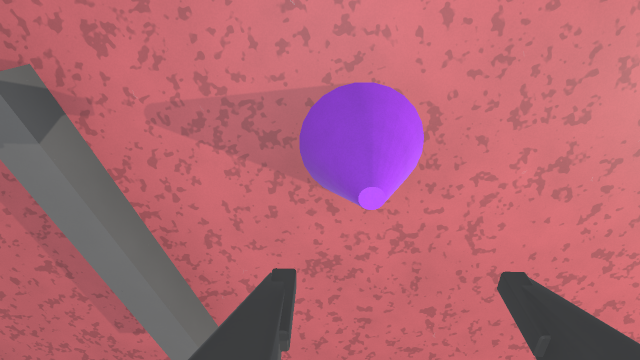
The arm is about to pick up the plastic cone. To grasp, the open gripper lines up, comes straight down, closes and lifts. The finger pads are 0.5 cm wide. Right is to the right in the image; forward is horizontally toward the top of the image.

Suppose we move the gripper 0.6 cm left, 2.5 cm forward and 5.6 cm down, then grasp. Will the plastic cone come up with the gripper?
No

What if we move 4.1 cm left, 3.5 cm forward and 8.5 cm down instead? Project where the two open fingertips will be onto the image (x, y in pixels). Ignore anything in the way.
[225, 99] and [358, 100]
